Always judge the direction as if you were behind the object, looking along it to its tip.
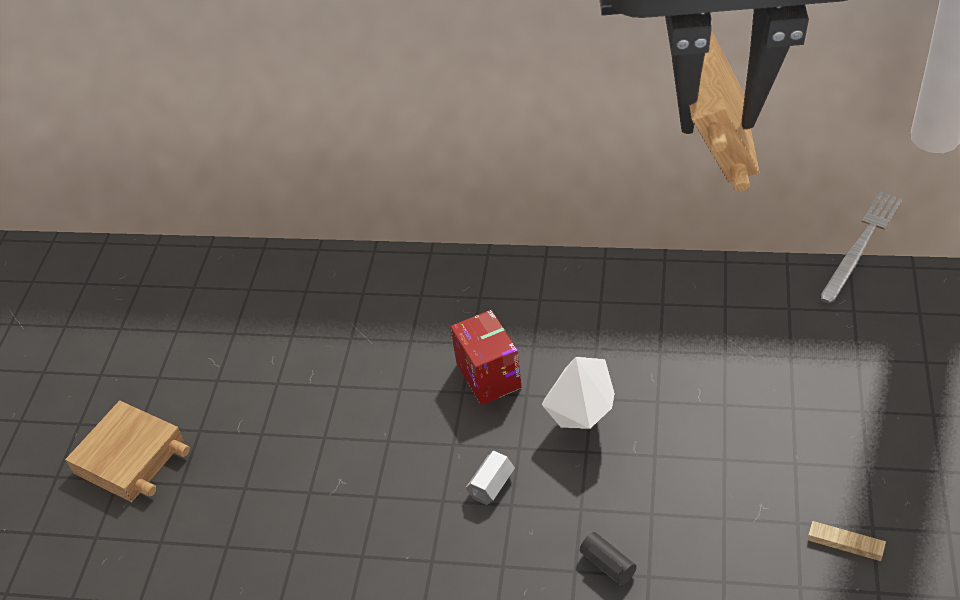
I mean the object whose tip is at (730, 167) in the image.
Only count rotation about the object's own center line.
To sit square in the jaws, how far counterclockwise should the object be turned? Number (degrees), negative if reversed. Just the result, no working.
23
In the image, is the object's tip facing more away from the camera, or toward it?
toward
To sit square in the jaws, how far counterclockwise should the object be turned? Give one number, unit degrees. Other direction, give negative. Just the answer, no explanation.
23
